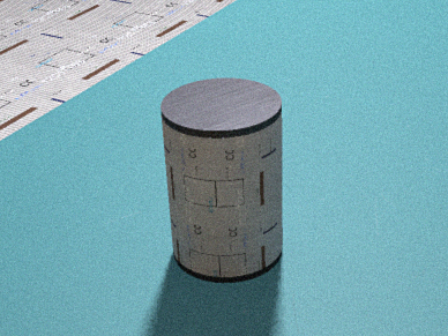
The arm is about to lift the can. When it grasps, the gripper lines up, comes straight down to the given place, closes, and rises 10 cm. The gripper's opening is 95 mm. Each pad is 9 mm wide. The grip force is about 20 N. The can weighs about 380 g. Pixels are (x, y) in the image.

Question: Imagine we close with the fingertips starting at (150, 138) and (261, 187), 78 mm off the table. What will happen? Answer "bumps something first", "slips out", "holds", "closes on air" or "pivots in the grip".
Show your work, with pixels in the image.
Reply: Way in: clear.
The fingers overlap it by 32 mm from their tips.
Width at the pads: 69 mm
Once gripped, the pads press on it about 20° from head-on.
Weight: about 380 g
Center of mass: (224, 179), 20 mm horizontally from the middle of where it's gripped
The pads can hold that.
Answer: holds
